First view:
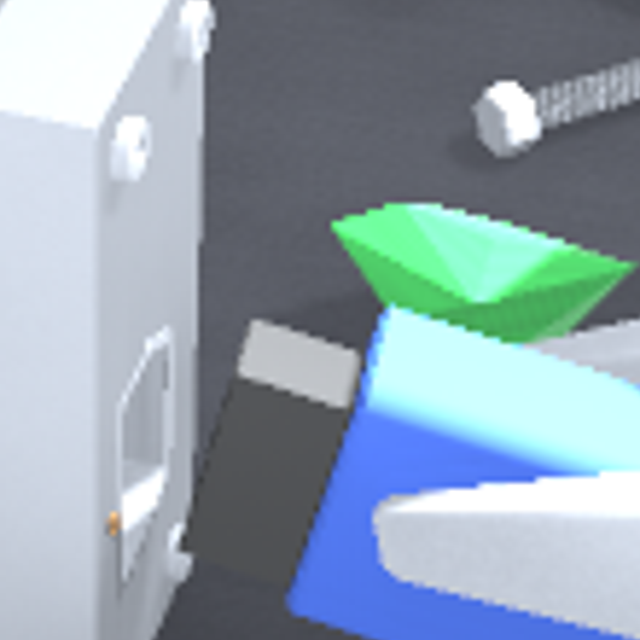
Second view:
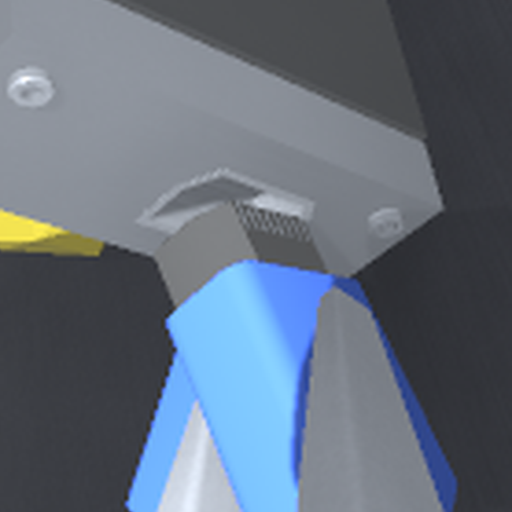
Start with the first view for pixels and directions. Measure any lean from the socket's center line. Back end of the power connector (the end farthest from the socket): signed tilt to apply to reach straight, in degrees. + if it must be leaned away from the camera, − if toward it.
-11.9°
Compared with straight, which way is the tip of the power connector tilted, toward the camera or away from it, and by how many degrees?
Toward the camera, 11.9°
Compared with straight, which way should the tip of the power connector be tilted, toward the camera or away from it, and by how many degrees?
Away from the camera, 11.9°
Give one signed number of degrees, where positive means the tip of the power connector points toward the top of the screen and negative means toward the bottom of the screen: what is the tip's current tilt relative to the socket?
5.5
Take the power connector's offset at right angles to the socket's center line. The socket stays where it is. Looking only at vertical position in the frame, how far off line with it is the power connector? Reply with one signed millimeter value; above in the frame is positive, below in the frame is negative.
+3.6 mm
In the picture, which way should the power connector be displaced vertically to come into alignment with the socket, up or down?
Down
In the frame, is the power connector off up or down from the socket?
up
